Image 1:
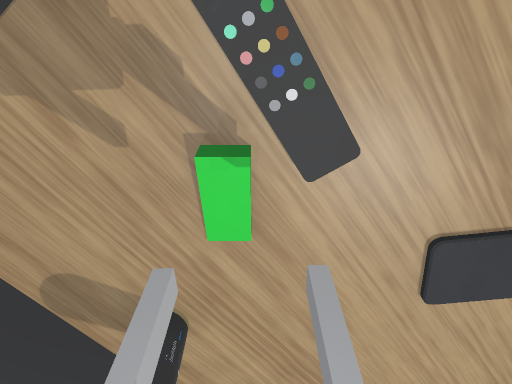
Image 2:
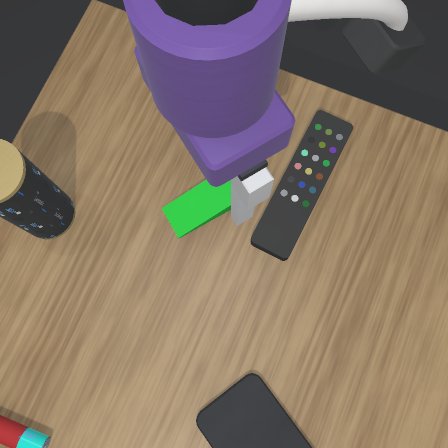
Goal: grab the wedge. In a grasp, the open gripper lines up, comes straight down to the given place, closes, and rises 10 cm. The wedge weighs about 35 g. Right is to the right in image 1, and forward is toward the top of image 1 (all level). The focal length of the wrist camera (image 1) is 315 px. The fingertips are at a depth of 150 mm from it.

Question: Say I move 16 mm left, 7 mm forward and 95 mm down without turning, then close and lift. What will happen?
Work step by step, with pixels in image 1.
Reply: Open fingertips: (181, 179) and (266, 177)
Their height above the table: 5 mm
Way in: clear.
The fingers overlap it by 14 mm from their tips.
Width at the pads: 35 mm
Once gripped, the pads press on it head-on.
Weight: about 35 g
Center of mass: (226, 188), 7 mm horizontally from the middle of where it's gripped
The pads can hold that.
Answer: It's held firmly, and lifts cleanly.

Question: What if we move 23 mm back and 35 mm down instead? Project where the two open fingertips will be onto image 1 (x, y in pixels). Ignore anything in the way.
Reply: (193, 266) and (295, 264)

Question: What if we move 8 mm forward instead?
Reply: (174, 266) and (307, 264)

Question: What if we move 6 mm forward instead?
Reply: (174, 269) and (307, 266)

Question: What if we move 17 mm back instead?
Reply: (180, 304) and (304, 302)

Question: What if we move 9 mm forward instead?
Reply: (173, 265) and (308, 263)

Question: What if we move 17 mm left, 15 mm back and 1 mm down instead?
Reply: (145, 301) and (269, 298)

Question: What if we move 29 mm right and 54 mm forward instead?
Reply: (234, 176) and (392, 172)
